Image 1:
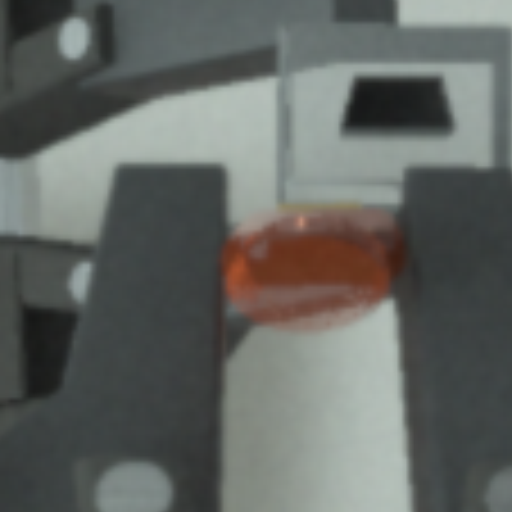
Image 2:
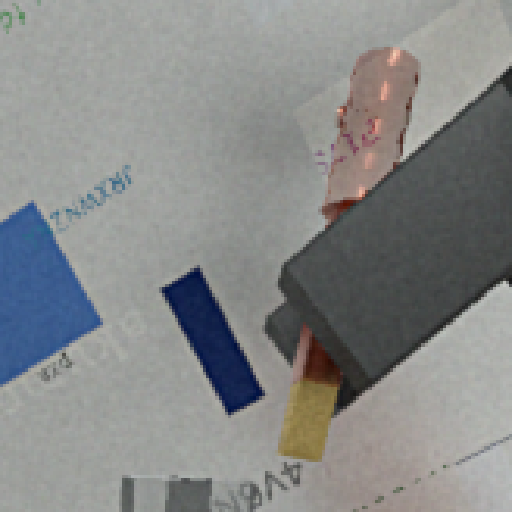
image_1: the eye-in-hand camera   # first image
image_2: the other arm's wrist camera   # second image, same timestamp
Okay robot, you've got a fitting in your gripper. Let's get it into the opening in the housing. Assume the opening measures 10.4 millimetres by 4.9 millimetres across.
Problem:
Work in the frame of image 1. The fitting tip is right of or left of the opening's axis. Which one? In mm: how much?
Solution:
Left, 6.9 mm

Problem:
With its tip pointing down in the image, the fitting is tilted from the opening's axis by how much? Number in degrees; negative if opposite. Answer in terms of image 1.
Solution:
-8

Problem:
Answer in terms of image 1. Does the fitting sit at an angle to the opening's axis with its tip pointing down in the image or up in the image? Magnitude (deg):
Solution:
Up, 8°

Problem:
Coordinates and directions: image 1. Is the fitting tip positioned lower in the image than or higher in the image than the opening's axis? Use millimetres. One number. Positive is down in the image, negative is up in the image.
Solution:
11.1

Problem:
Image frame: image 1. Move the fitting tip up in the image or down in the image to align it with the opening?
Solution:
Up
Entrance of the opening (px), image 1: [398, 101]
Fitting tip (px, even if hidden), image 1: [320, 224]
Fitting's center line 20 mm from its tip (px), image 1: [314, 251]
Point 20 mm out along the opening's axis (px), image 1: [406, 68]
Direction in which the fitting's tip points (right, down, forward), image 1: [0.06, -0.10, 0.99]
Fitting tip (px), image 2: [297, 458]
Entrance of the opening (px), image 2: [190, 478]
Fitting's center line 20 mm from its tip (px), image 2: [343, 258]
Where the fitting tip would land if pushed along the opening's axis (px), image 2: [294, 484]
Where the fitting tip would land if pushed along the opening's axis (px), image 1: [321, 225]
